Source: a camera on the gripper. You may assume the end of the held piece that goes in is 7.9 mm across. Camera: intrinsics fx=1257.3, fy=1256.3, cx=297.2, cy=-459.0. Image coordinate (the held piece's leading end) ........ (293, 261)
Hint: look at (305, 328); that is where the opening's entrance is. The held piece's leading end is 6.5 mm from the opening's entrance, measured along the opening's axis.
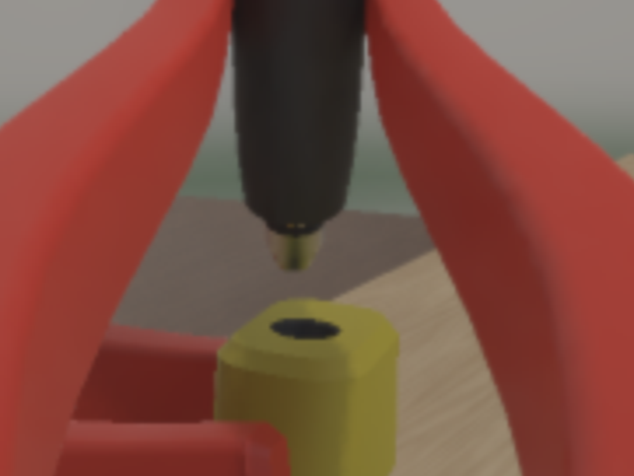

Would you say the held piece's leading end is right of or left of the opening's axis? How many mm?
1.9 mm left

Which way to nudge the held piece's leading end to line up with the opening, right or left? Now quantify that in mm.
1.9 mm right

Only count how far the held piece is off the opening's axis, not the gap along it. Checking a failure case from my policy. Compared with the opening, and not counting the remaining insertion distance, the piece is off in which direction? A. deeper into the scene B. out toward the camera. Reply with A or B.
A

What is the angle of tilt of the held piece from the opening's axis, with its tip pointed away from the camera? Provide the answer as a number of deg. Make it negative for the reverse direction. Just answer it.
+19

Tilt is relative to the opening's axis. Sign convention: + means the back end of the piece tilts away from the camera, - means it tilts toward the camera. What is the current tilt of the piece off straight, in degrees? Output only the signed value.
-19

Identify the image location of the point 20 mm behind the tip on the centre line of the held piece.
(296, 111)

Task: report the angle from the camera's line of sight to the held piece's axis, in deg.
59

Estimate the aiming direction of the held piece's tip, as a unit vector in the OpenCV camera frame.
[-0.02, 1.00, 0.02]

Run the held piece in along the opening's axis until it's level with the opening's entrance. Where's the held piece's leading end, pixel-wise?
(291, 317)

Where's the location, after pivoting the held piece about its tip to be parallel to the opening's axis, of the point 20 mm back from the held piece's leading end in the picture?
(301, 96)
